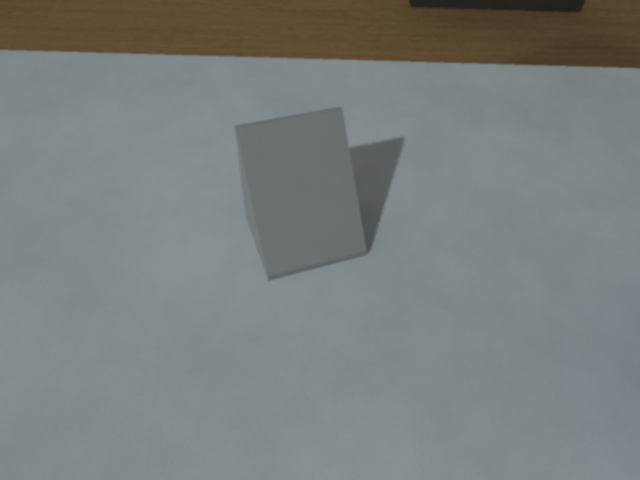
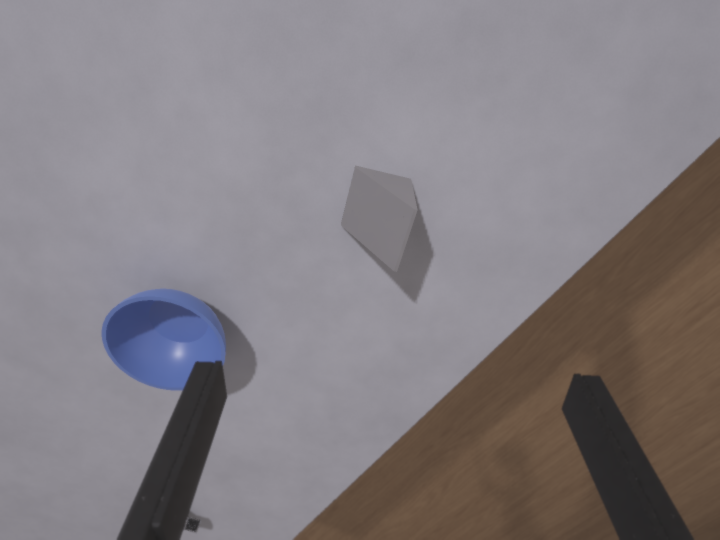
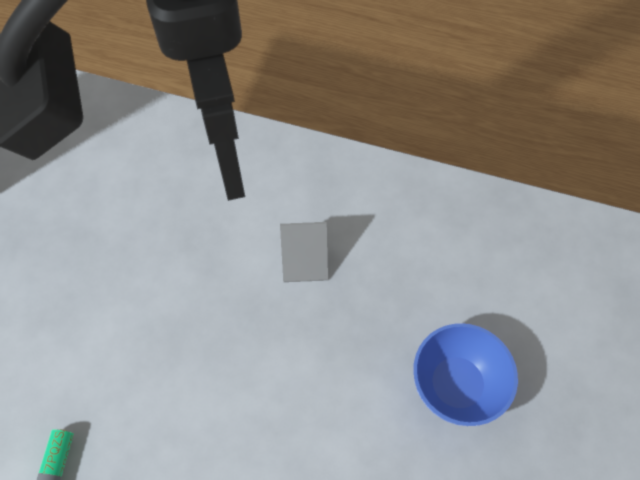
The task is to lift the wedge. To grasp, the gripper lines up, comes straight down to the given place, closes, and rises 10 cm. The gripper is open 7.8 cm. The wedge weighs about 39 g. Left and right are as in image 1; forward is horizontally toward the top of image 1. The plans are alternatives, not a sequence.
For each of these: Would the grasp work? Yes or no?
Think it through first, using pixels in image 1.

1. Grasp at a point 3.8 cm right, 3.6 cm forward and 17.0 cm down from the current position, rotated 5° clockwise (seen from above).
Open fingertips: (252, 72) and (341, 189)
Their height above the table: 5.2 cm
Way in: clear.
Between the pads: nothing. They close 0.3 cm short of it.
Answer: No

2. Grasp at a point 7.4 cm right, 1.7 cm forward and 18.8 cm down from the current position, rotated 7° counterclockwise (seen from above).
Open fingertips: (322, 144) and (466, 262)
Their height above the table: 3.3 cm
Way in: a finger hits the wedge at (310, 115).
Answer: No
